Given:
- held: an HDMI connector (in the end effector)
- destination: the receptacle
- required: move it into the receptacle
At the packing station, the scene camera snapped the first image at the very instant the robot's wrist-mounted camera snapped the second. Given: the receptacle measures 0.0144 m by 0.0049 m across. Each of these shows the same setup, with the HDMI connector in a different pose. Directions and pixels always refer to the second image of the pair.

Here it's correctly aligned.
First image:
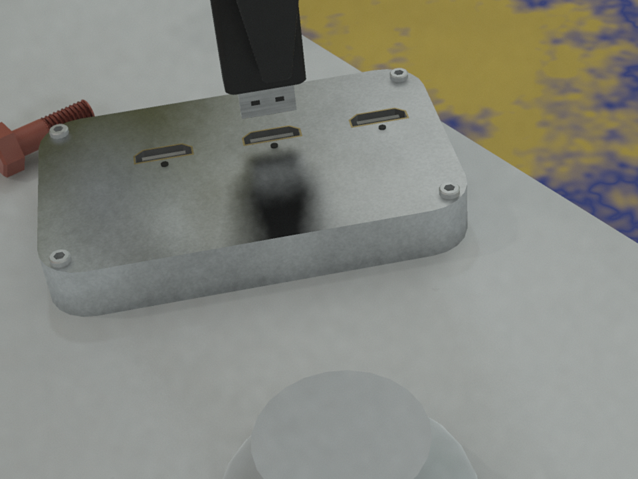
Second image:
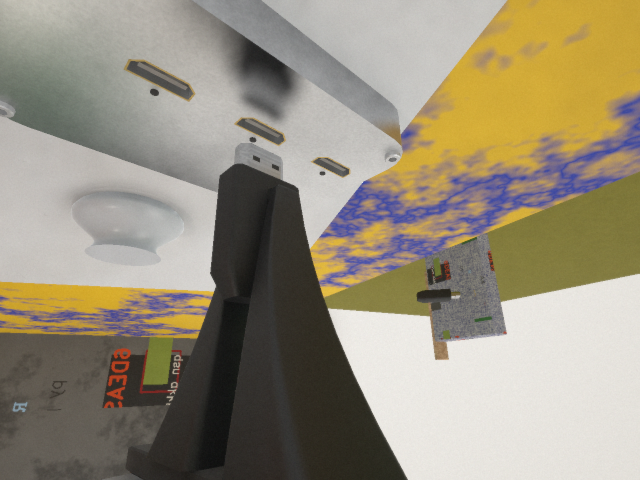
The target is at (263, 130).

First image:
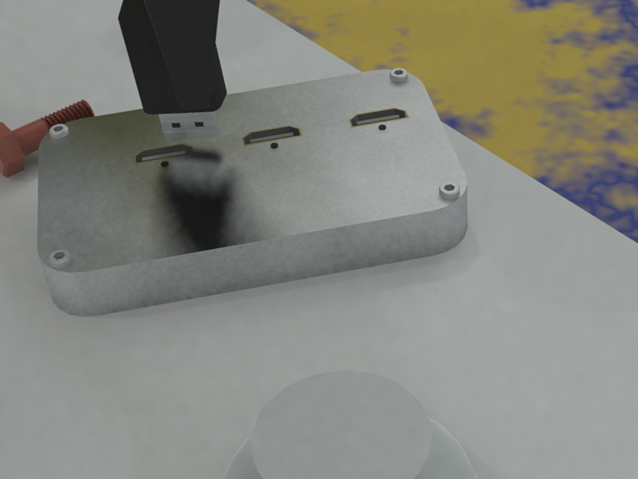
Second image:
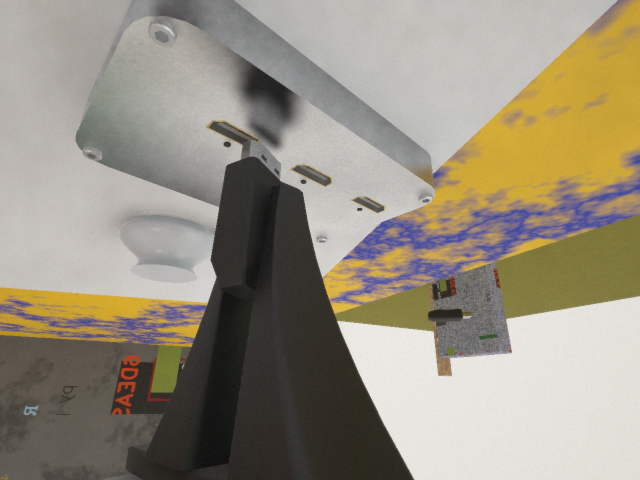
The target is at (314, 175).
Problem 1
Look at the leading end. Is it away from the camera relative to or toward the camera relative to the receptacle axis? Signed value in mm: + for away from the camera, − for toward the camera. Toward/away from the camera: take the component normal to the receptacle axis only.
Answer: -13

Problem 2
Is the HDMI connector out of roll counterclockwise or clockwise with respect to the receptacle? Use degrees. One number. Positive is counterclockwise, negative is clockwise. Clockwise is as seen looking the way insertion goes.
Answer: -19.9
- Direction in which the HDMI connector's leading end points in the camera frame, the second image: [0.01, -0.88, 0.47]
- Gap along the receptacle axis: 3 mm

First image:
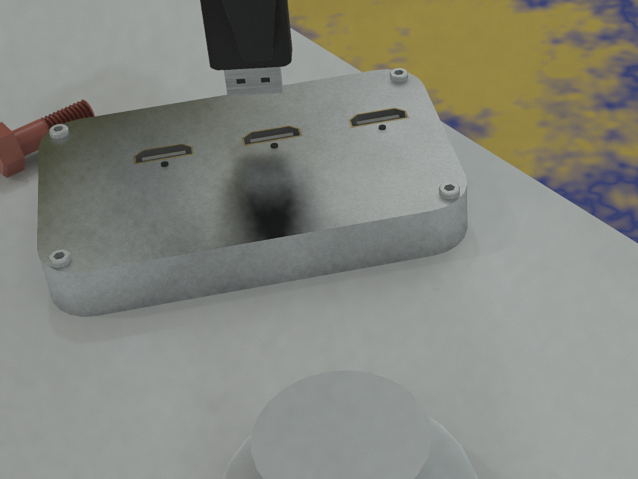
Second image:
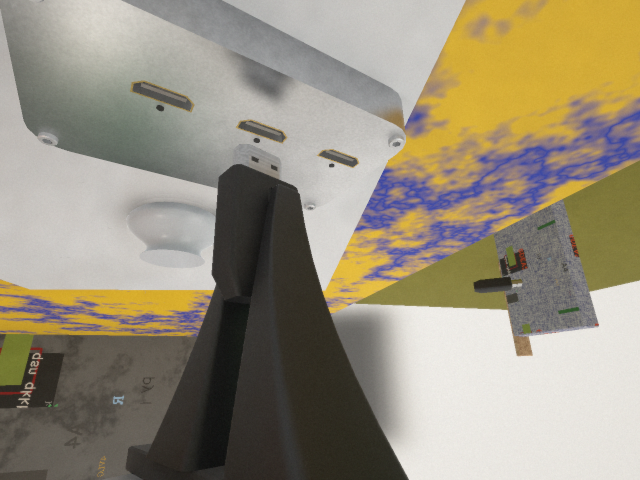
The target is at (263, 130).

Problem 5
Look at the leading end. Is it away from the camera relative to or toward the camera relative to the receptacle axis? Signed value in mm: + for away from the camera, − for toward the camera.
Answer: -5

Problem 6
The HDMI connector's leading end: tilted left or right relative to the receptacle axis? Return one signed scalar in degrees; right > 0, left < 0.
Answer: -1.2

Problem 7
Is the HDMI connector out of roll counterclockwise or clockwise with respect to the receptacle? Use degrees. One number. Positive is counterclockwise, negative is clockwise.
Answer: -10.9
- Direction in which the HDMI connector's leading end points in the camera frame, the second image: [-0.04, -0.93, 0.37]
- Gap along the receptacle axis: 11 mm

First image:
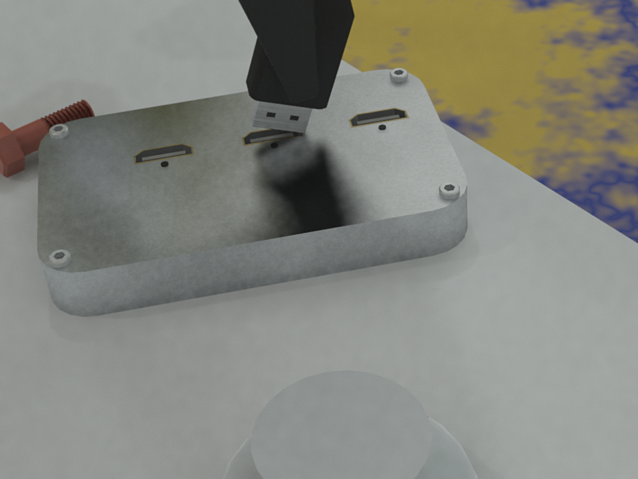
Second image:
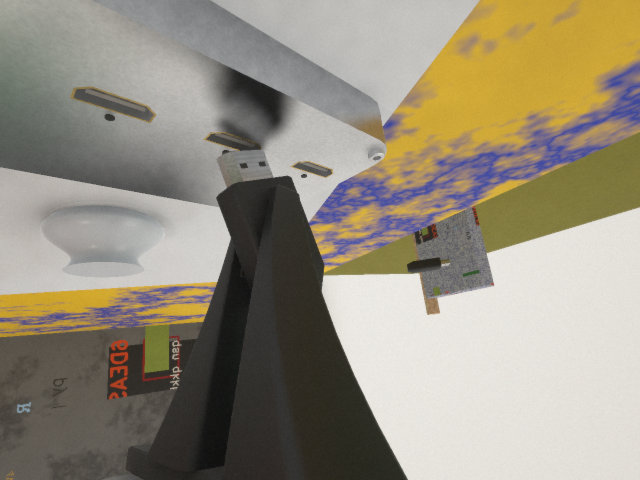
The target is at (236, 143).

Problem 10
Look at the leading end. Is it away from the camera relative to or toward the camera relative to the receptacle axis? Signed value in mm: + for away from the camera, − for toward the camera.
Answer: 1

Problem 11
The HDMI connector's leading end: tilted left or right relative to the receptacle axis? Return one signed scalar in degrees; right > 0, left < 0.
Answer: -16.6

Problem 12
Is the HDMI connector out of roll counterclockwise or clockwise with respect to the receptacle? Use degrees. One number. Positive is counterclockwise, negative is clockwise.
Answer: 0.0
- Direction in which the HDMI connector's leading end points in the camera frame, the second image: [-0.35, -0.94, 0.02]
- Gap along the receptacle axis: 2 mm

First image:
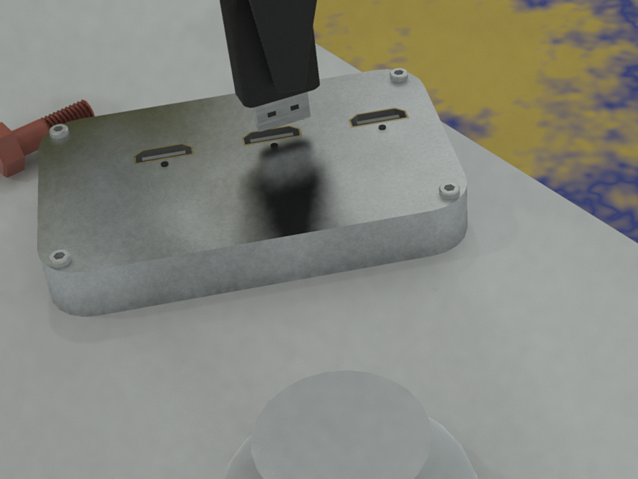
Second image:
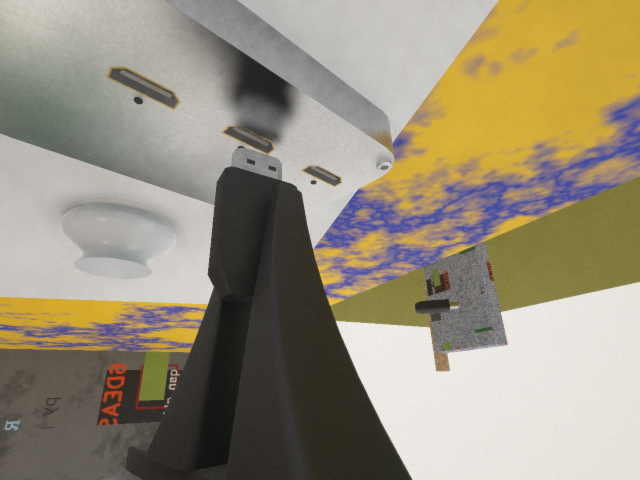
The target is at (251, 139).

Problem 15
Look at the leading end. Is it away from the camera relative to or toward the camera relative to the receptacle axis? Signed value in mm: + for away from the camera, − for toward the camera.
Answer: 2

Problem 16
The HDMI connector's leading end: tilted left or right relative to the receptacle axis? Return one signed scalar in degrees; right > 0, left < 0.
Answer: -0.2

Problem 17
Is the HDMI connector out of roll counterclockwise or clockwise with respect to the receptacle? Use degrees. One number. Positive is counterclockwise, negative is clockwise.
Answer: 11.6
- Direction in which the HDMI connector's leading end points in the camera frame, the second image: [-0.04, -0.91, 0.42]
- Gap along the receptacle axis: 4 mm

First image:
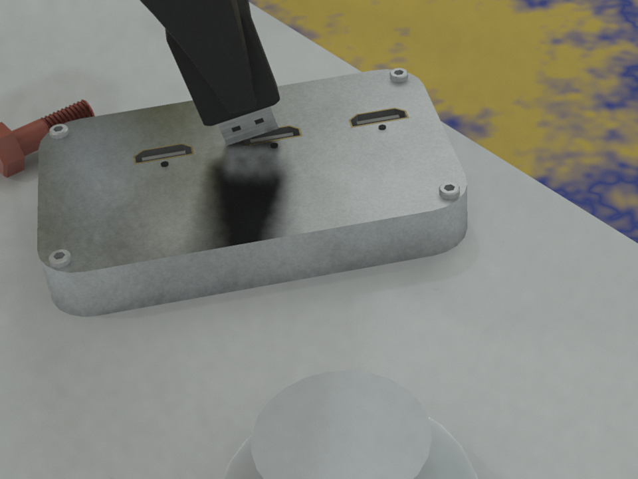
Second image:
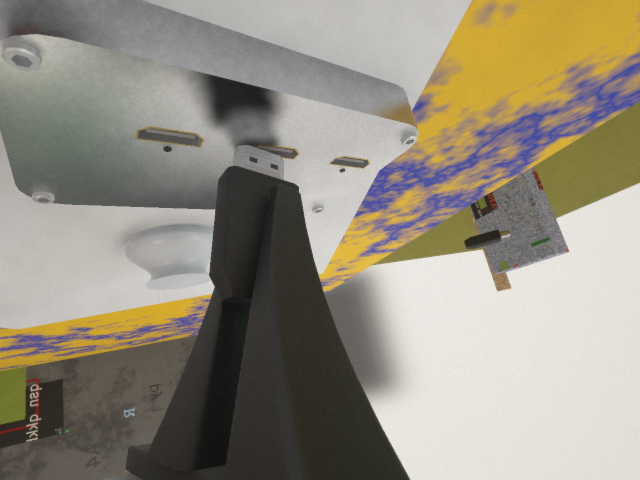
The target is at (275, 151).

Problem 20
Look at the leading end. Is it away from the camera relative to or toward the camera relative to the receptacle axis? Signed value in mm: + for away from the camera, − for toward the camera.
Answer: -3

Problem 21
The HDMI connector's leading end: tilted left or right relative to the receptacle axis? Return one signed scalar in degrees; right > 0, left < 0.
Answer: 10.9

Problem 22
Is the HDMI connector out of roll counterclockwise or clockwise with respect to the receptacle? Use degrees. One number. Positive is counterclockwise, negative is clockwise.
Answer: -1.2
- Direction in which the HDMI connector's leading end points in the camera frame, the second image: [-0.02, -0.93, 0.36]
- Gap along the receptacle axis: 2 mm
